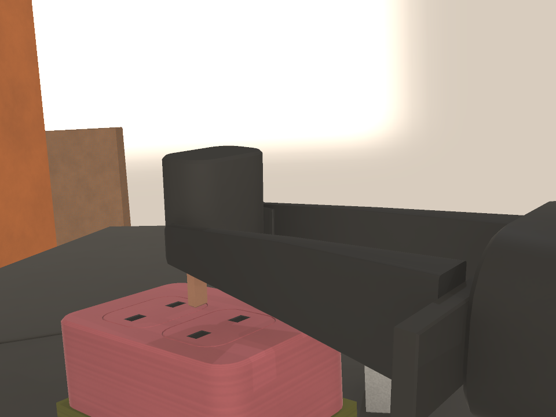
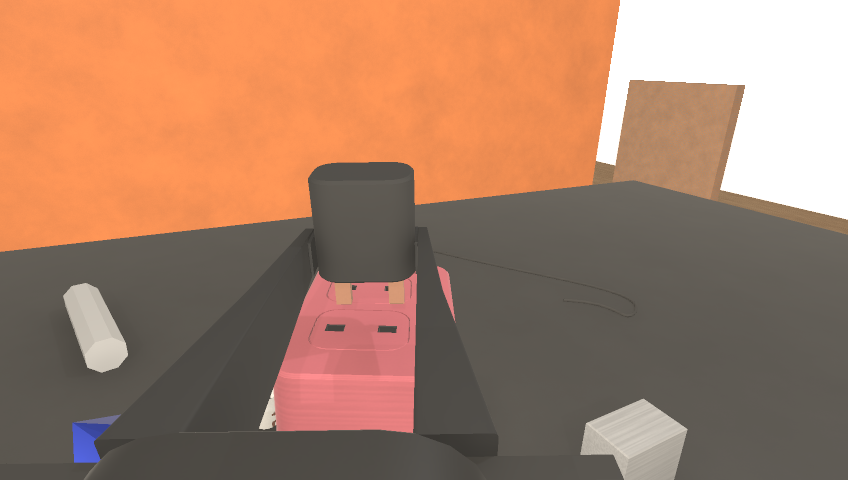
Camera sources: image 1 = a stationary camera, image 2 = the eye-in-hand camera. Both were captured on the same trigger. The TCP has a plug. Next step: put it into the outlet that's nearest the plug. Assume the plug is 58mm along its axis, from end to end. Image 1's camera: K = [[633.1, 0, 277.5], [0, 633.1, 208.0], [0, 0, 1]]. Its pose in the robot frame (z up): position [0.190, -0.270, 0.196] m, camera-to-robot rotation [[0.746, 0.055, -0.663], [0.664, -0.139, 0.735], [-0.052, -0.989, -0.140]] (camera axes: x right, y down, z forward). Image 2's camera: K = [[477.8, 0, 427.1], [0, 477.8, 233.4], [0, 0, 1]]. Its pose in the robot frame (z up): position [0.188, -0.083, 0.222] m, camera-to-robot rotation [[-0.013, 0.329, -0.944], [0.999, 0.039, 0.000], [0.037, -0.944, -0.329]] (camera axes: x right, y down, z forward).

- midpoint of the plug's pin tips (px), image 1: (218, 296)
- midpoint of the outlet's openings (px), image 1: (219, 326)
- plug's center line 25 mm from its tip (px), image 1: (216, 235)
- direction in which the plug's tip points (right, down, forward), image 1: [0.01, 0.97, 0.24]
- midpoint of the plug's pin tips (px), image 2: (371, 302)
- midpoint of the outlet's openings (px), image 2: (361, 328)
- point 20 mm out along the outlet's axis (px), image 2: (360, 285)
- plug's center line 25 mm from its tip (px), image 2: (367, 249)
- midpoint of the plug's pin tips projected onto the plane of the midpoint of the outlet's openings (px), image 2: (371, 324)
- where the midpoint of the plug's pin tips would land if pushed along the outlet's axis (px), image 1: (220, 322)

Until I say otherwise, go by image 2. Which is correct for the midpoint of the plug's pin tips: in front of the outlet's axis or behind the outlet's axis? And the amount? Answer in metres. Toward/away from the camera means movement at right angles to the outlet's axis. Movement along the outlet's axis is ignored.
0.0032 m behind

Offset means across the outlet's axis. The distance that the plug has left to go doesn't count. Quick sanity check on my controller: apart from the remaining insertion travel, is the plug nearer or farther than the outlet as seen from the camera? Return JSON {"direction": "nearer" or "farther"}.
{"direction": "farther"}

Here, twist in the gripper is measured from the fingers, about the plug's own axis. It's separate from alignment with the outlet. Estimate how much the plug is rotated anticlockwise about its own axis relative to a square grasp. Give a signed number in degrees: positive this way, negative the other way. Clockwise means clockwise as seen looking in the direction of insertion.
0

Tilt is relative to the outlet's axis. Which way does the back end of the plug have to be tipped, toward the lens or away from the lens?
Away from the lens

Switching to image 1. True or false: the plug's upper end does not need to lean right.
true

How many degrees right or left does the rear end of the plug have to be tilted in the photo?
2° left.
